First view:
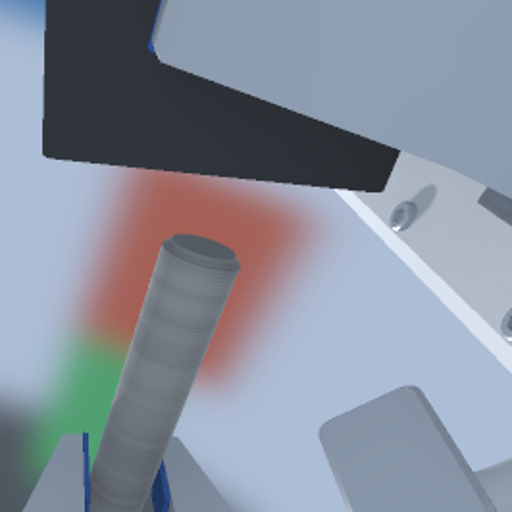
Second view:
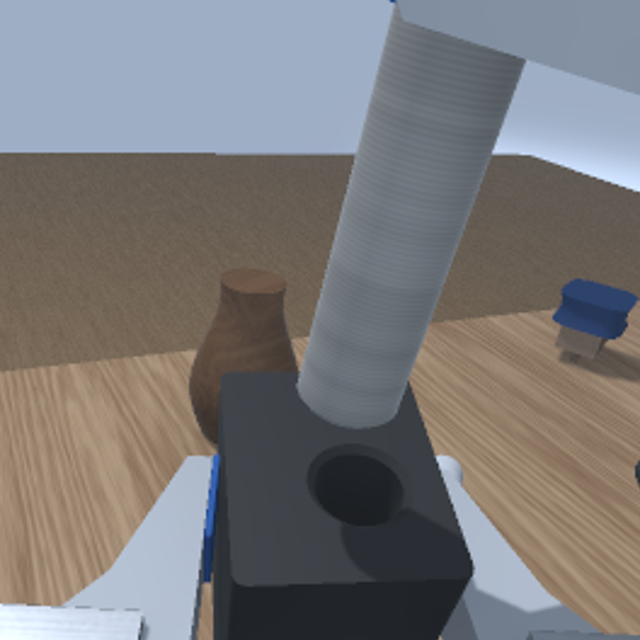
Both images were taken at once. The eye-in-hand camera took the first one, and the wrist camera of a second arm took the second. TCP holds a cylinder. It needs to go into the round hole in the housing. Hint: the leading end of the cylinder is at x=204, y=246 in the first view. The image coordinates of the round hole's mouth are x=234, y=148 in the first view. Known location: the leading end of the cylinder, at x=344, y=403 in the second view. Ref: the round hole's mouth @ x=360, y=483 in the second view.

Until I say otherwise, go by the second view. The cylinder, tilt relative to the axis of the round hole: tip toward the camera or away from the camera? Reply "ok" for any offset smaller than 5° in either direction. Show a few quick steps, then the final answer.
If it were straight, the cylinder would be seen about 47° from end-on
It's seen about 57° from end-on
Its tail end leans 57 - 47 = 10° away from the camera, so its tip points toward the camera
=> toward
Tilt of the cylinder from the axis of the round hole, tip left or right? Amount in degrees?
left, 4°
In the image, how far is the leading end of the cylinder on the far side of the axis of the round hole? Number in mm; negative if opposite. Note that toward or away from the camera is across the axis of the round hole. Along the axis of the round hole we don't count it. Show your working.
The second view: tip at x=344, y=403, round hole at x=360, y=483
The first view: tip at x=204, y=246, round hole at x=234, y=148
Let g be the gap along the axis, d the offset away from the second view's camera, and s the offset to the right in the second view
s ≈ -4.4 mm
In the second view it looks 8.8 mm out along the axis: 0.66 g + 0.75 d + 0.03 s = 8.8
In the first view it looks 13.7 mm out along the axis: 0.97 g + 0.12 d + 0.21 s = 13.7
Solving: g = 15.3 mm, d = -1.5 mm
=> -1.5
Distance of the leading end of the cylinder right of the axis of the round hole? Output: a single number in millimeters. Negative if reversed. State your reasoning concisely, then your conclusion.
Tip at x=344, y=403, round hole at x=360, y=483
Gap along the axis ≈ 15.2 mm
Pushed straight in, it lands at x=327, y=482
Its miss has a component of 32.3 px left
Scale that way ≈ 7.37 px/mm
Offset = 32.3 / 7.37 = 4.4 mm
=> -4.4
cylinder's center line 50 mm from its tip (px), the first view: x=119, y=484
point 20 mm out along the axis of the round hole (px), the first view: x=201, y=289
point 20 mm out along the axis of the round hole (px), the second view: x=390, y=375
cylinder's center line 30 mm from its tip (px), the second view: x=422, y=153
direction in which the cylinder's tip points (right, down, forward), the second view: [-0.18, 0.80, 0.57]
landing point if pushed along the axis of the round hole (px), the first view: x=228, y=138
